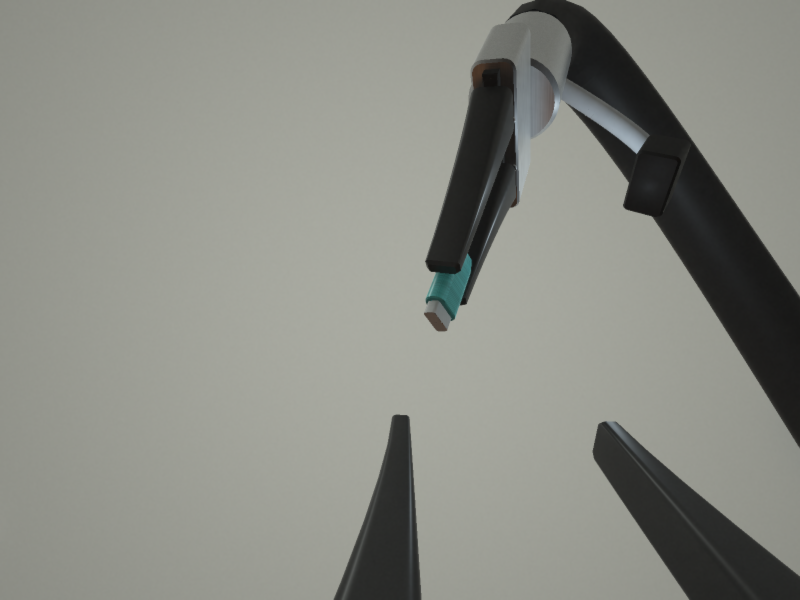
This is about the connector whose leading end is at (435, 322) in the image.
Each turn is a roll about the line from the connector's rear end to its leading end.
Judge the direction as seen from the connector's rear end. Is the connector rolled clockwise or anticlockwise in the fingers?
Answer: Clockwise
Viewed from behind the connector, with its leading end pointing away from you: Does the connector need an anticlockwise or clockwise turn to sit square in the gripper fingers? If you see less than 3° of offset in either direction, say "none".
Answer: Anticlockwise
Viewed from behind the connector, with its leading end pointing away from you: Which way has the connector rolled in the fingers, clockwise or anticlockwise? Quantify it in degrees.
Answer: Clockwise, 18.1°
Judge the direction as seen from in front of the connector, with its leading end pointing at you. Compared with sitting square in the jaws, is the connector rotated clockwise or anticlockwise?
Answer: Anticlockwise
